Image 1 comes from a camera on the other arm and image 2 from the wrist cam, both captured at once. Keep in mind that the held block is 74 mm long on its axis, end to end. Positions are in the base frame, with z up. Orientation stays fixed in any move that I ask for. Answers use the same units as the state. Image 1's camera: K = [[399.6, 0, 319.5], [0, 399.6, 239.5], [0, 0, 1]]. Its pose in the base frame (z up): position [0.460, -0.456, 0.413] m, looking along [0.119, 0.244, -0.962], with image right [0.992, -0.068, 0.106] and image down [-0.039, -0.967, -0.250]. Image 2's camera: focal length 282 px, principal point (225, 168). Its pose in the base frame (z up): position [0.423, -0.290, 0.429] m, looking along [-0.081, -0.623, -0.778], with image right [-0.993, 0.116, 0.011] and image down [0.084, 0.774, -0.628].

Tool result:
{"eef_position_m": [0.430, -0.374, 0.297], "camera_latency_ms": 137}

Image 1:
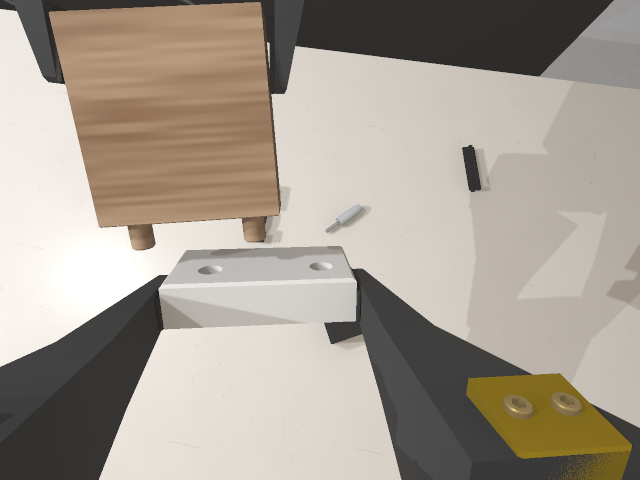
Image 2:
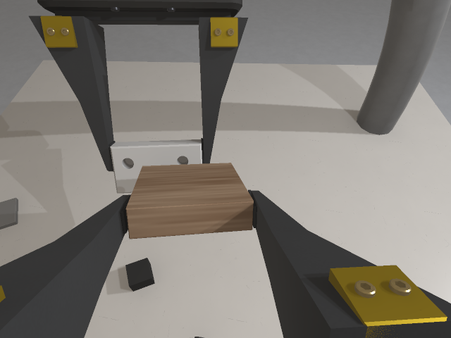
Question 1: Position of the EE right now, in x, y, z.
[0.430, -0.374, 0.297]
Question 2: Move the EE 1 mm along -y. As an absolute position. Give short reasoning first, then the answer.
Now at [0.430, -0.374, 0.297]
Move by [0.000, -0.001, 0.000]
x: 0.430 + 0.000 = 0.430
y: -0.374 - 0.001 = -0.375
z: 0.297 + 0.000 = 0.297
Final answer: [0.430, -0.375, 0.297]
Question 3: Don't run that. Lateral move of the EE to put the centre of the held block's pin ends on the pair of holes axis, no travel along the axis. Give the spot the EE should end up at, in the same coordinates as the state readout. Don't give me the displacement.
[0.453, -0.377, 0.302]
